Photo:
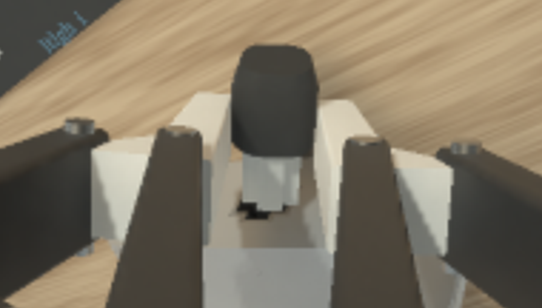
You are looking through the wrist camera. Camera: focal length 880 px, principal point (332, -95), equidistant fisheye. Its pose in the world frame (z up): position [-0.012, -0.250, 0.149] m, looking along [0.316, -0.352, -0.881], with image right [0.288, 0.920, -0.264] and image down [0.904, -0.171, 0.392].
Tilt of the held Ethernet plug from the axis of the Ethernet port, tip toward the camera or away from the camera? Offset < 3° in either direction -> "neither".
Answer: Away
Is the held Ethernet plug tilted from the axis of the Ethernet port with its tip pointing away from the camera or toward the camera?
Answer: Away
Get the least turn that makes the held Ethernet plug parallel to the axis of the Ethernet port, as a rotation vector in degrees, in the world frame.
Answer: [0, 3, 21]
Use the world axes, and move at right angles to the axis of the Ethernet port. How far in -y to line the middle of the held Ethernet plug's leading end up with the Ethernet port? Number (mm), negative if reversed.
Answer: 4
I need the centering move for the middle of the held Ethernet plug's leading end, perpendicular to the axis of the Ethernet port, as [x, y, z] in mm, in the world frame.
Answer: [0.0, -4.2, -3.3]
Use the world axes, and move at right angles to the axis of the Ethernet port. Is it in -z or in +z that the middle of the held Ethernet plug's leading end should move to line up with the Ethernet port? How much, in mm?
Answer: -z, 3 mm
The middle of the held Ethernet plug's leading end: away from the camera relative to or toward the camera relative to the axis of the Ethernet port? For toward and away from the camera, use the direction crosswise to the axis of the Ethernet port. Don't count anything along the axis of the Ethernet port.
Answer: Toward
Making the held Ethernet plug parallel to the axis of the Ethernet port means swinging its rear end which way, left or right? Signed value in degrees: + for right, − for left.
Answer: -19
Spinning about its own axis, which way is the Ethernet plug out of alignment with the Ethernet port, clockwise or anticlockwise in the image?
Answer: It's out anticlockwise.
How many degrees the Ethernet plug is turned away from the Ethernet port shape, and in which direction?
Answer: 17° counterclockwise
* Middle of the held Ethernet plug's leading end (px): (270, 194)
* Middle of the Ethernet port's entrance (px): (264, 201)
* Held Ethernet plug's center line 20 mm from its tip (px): (273, 118)
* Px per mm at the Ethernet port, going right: 4.6
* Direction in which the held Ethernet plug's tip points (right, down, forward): [-0.07, 0.92, 0.37]
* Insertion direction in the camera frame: [0.29, 0.90, 0.32]
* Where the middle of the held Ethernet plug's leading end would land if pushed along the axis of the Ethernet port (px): (277, 211)
